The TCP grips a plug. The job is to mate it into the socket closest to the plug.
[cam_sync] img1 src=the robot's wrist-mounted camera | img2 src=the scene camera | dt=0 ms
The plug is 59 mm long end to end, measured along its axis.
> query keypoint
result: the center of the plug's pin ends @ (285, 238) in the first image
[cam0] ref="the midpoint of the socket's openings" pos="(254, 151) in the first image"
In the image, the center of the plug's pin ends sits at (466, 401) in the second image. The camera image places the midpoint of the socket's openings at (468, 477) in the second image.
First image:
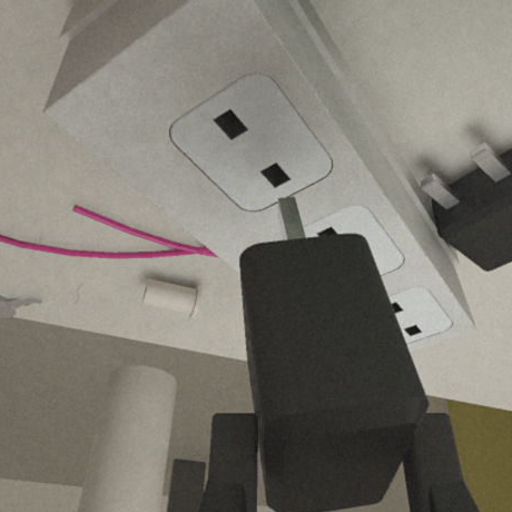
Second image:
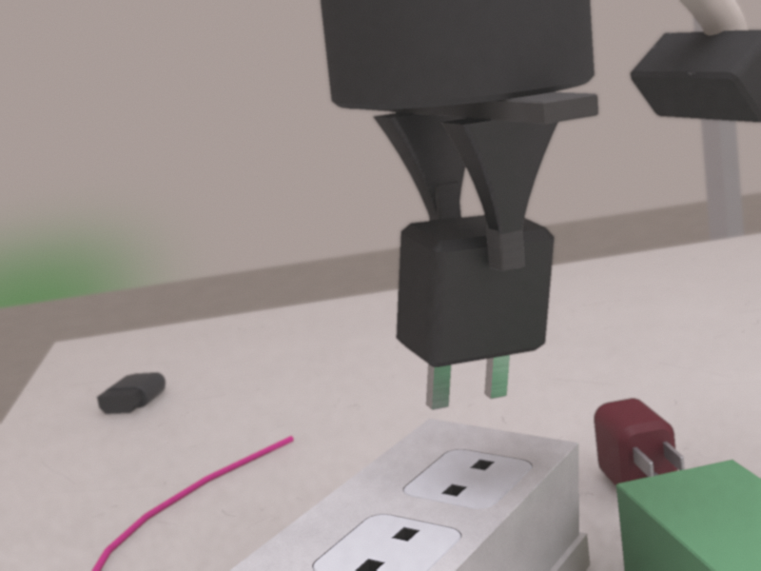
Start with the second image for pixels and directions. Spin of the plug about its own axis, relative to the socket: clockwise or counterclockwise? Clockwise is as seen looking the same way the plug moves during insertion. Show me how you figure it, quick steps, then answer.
Across its leading end, its midline runs from (428, 408) to (503, 394)
Matched to the socket, that would run from (447, 417) to (485, 387)
So it's rolled about 33° clockwise
Answer: Clockwise
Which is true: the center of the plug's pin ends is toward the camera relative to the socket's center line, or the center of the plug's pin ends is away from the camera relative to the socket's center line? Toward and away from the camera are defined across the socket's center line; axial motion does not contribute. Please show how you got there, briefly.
The second image: leading end at (466, 401), socket at (468, 477)
The first image: leading end at (285, 238), socket at (254, 151)
Let g be the gap along the axis, d the offset away from the second image's camera, and s the offset to the right in the second image
s ≈ 0.2 mm
In the second image it looks 24.2 mm out along the axis: 0.91 g + 0.42 d = 24.2
In the first image it looks 6.5 mm across the axis (right is positive): -0.85 d + 0.52 s = 6.5
Solving: g = 30.1 mm, d = -7.5 mm
Answer: Toward
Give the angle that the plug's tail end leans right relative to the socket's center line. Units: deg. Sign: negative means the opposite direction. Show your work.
Leading end at (466, 401)
50 mm back along its center line: (476, 254)
If it were straight, that would be at (461, 252)
The difference has a component of 14.3 px right
At about 3.21 px/mm, that's 14.3 / 3.21 = 4.5 mm
Its tail end leans asin(4.5 / 50) = 5° that way, so its leading end points left
Answer: 5
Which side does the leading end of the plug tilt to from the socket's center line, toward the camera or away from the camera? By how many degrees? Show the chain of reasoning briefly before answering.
If it were straight, the plug would be seen about 69° from end-on
It's seen about 66° from end-on
Its tail end leans 69 - 66 = 3° toward the camera, so its leading end points away from the camera
Answer: Away, 3 deg
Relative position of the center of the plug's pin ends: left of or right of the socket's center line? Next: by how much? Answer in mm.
Right, 0.2 mm
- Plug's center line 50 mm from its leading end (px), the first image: (328, 426)
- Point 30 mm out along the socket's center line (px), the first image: (258, 229)
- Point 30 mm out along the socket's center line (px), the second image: (465, 393)
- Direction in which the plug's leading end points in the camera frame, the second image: [-0.04, 0.95, 0.32]
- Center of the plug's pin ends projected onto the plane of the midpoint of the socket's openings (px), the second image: (469, 486)
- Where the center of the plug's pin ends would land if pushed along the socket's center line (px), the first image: (277, 160)
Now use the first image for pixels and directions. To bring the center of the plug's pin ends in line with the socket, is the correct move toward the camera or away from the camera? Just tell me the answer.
Toward
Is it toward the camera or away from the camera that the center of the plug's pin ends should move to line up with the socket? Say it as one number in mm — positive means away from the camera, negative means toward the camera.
-4.0
